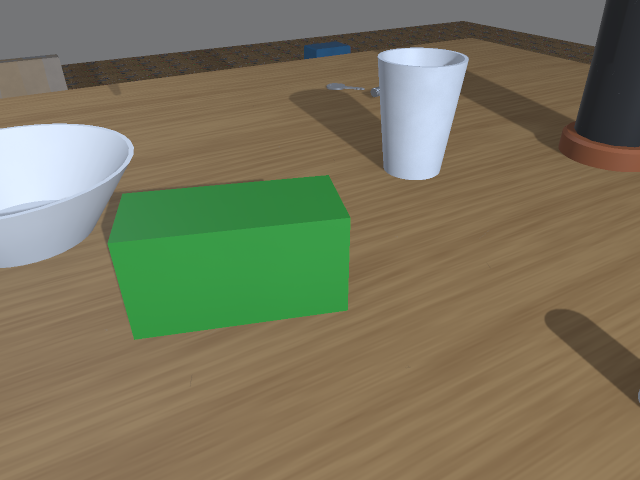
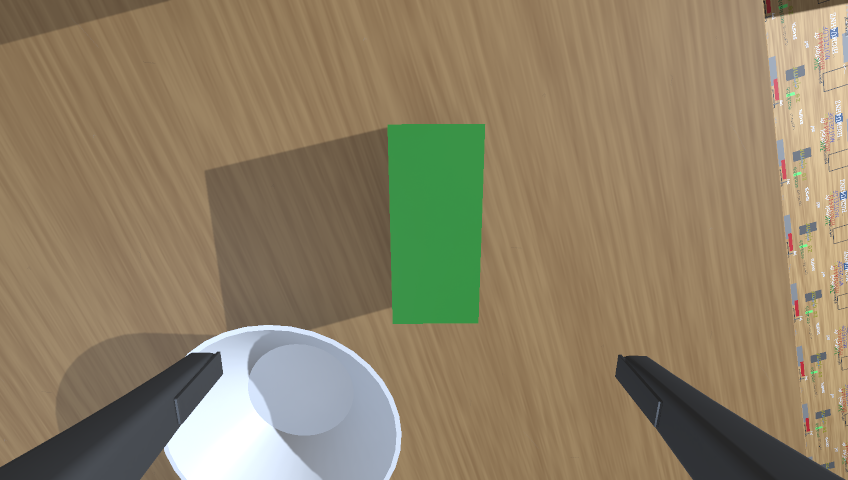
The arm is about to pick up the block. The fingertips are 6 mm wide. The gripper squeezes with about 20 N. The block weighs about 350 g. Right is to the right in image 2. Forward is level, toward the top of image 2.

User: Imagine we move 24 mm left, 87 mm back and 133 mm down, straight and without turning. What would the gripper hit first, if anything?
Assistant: Nothing

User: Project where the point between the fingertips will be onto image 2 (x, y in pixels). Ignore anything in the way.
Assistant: (382, 370)

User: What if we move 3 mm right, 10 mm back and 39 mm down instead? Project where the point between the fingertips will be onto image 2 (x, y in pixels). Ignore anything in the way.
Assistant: (428, 327)

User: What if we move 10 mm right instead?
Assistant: (460, 363)
